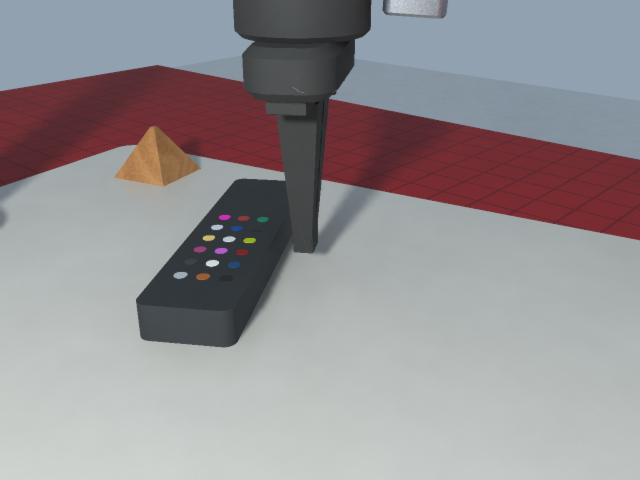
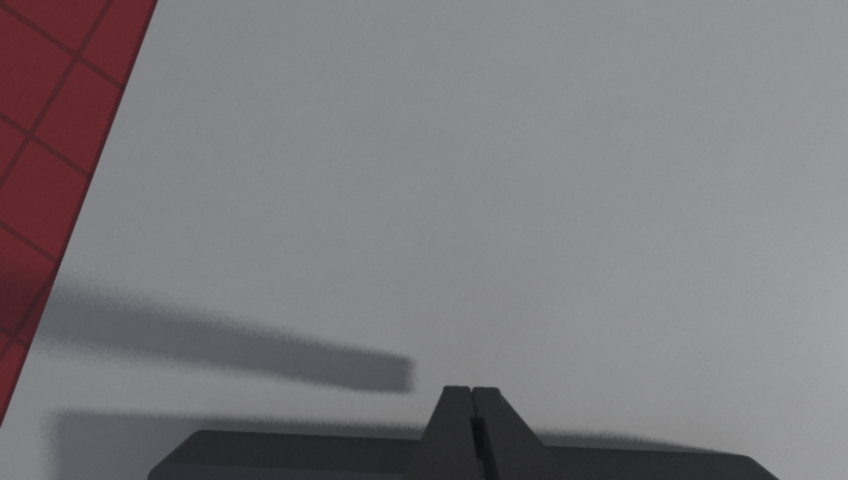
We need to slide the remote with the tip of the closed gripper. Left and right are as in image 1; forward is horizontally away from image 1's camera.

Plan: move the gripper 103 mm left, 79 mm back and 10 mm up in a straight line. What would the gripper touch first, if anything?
The remote
